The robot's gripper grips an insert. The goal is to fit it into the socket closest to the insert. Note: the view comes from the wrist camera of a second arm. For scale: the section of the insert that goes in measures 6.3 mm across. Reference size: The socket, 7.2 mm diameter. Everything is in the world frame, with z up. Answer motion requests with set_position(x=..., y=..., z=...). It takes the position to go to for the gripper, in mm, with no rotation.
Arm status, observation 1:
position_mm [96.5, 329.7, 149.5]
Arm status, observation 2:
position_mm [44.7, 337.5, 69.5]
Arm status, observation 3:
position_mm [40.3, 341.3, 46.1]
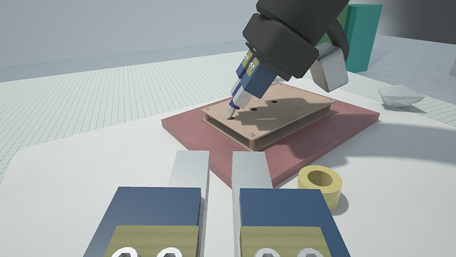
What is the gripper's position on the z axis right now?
46.1
